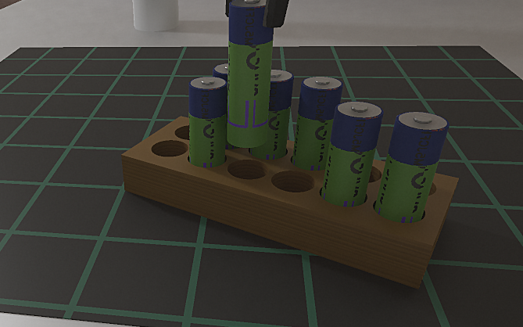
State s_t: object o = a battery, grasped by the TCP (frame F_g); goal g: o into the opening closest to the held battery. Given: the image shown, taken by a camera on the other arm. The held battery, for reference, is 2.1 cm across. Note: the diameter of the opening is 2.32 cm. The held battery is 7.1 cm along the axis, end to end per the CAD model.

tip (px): (246, 139)
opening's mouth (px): (248, 169)
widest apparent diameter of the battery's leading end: 40 px
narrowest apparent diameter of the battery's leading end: 17 px
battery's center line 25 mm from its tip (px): (248, 95)
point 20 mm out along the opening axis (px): (250, 136)
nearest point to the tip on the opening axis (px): (250, 136)
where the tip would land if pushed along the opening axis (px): (244, 172)
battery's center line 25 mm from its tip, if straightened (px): (249, 95)
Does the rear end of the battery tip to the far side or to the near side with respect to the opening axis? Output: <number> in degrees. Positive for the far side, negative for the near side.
-1
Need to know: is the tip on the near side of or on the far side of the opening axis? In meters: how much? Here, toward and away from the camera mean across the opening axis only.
0.0041 m to the near side
